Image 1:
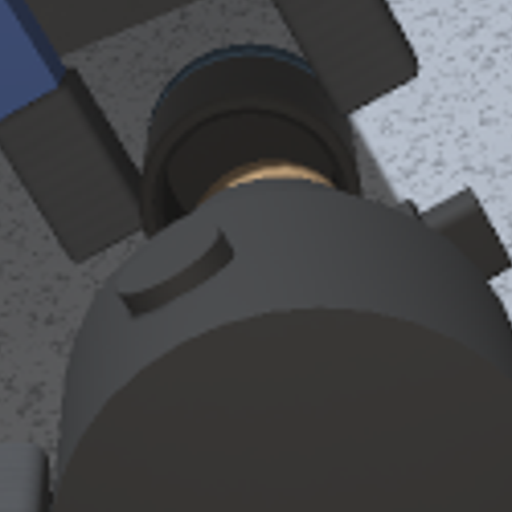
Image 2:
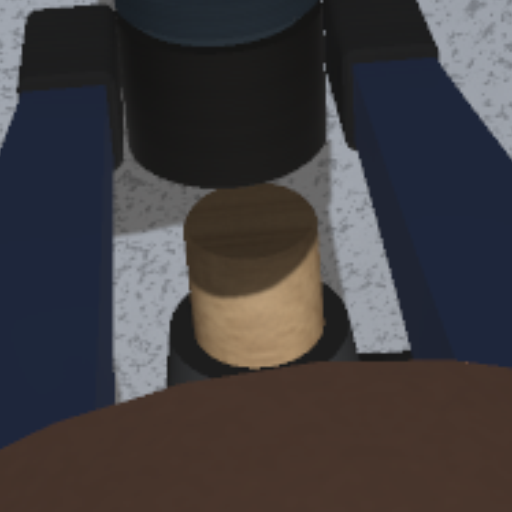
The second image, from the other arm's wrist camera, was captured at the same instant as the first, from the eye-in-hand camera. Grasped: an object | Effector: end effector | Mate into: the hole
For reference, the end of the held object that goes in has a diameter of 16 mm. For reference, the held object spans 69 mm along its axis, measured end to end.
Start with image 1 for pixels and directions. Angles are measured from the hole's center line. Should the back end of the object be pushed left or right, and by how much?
Left, 2.0°
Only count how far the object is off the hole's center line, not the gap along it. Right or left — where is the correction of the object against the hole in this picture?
Left
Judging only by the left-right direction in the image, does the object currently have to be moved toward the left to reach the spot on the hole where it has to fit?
Yes
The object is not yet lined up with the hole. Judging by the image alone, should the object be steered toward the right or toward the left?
Toward the left
